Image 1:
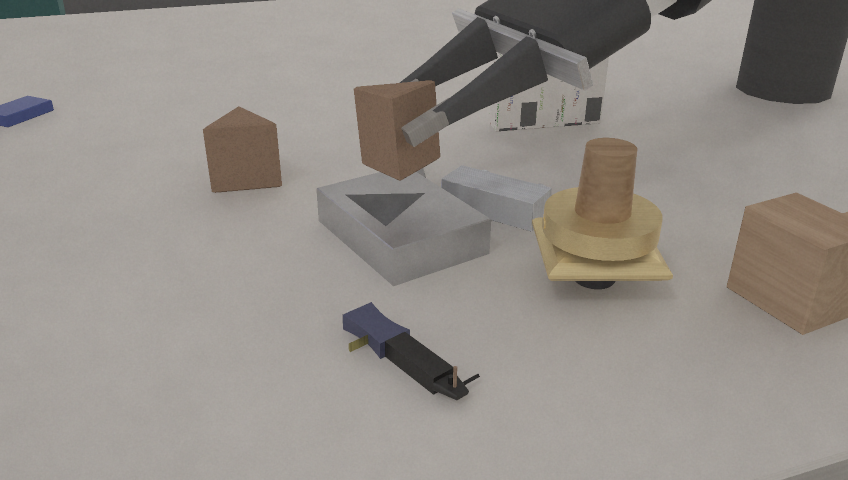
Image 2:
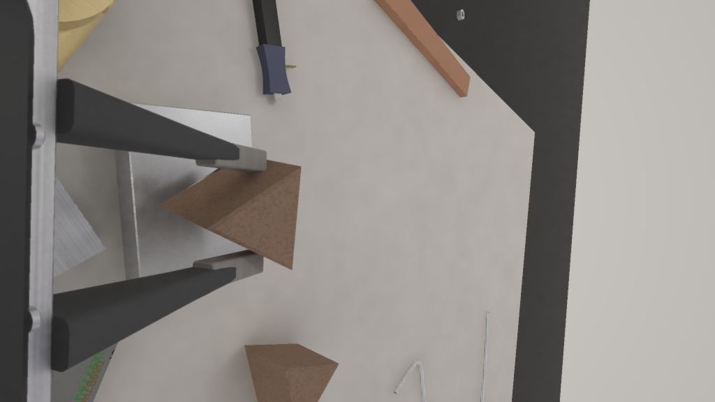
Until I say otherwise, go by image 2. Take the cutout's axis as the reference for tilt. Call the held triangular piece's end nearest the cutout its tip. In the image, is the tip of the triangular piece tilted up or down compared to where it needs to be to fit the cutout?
up

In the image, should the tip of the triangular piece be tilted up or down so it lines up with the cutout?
down

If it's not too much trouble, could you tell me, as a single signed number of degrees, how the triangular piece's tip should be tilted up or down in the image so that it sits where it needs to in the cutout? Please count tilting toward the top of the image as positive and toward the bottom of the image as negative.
-9°

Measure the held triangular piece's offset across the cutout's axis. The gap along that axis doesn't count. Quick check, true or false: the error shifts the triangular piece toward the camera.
True

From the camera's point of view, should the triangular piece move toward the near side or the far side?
Toward the far side.

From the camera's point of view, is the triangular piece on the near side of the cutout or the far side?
The near side.

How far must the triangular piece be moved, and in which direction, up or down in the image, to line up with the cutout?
1.2 mm up

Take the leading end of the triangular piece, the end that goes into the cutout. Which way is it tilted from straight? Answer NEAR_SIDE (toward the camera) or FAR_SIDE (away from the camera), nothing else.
NEAR_SIDE

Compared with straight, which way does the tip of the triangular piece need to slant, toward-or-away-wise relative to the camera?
Away from the camera

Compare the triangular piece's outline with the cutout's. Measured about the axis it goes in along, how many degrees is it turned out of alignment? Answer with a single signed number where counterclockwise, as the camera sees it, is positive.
-2 degrees

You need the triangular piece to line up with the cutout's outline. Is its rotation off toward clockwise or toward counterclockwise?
It's off toward clockwise.
